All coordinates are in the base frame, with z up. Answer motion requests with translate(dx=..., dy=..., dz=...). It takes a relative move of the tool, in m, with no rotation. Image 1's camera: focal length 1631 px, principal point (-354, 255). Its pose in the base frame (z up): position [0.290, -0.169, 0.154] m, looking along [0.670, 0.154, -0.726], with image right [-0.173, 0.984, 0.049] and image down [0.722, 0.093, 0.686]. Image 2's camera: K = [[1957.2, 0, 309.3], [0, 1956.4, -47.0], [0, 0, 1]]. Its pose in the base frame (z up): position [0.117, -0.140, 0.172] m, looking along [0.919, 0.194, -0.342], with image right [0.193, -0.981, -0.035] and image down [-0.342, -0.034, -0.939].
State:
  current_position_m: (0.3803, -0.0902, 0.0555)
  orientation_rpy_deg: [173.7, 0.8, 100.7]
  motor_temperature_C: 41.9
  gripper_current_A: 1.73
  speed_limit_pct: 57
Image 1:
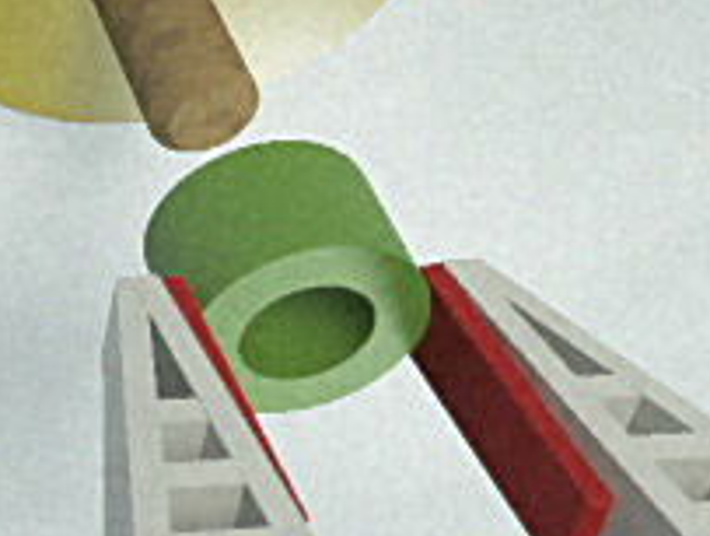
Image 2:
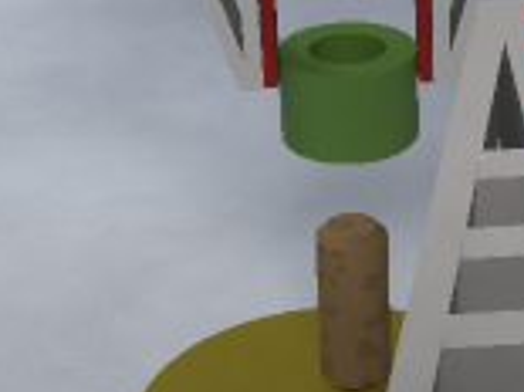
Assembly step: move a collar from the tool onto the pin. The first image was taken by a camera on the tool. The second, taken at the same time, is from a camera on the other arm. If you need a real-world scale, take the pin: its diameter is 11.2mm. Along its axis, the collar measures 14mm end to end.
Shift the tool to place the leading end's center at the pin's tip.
translate(dx=-0.0001, dy=0.0003, dz=-0.0151)
